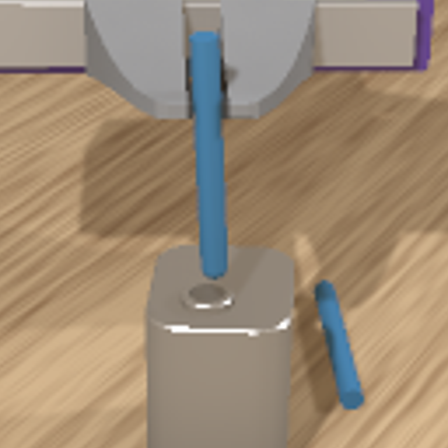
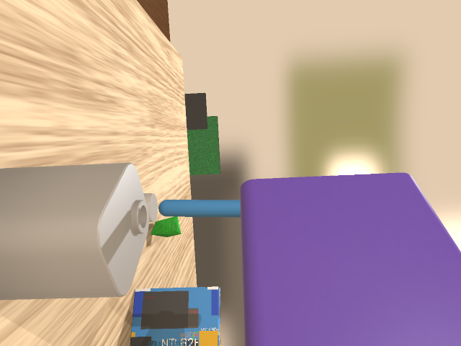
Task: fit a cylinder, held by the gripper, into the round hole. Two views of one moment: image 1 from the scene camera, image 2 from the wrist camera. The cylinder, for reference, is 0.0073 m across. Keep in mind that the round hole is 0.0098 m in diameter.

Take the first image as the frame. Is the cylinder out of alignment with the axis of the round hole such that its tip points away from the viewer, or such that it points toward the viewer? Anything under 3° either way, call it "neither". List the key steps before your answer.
If it were straight, the cylinder would be seen about 60° from end-on
It's seen about 60° from end-on
Its back end leans 60 - 60 = 0°
Final answer: neither

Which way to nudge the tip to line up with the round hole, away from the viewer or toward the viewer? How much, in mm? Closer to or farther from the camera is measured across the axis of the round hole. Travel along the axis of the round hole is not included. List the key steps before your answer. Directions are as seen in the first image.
The first image: tip at [215, 277], round hole at [207, 293]
The second image: tip at [158, 208], round hole at [143, 216]
Let g be the gap along the axis, d the offset away from the first image's camera, and s the offset to the right in the first image
s ≈ 2.0 mm
In the first image it looks 4.2 mm out along the axis: 0.86 g + 0.52 d = 4.2
In the second image it looks 6.4 mm out along the axis: 0.95 g - 0.22 d - 0.22 s = 6.4
Solving: g = 6.6 mm, d = -2.8 mm
Final answer: 2.8 mm away

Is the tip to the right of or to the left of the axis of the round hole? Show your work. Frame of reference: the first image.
Tip at [215, 277], round hole at [207, 293]
Gap along the axis ≈ 6.6 mm
Pushed straight in, it lands at [214, 298]
Its miss has a component of 7.4 px to the right
Scale that way ≈ 3.72 px/mm
Offset = 7.4 / 3.72 = 2.0 mm
Final answer: Right

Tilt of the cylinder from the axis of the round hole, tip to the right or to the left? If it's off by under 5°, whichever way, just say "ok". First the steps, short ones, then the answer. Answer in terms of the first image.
Tip at [215, 277]
50 mm back along its center line: [207, 105]
If it were straight, that would be at [217, 106]
The difference has a component of 9.8 px to the left
At about 3.97 px/mm, that's 9.8 / 3.97 = 2.5 mm
Its back end leans asin(2.5 / 50) = 3° that way, so its tip points to the right
Final answer: ok
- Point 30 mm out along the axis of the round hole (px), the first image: [208, 194]
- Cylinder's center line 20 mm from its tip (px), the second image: [205, 208]
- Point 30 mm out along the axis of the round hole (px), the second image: [213, 214]
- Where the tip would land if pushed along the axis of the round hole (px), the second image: [143, 208]

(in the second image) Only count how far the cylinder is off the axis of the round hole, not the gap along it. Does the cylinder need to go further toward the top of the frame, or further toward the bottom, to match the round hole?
Further toward the bottom

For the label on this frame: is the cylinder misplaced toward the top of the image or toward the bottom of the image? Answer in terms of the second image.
Top
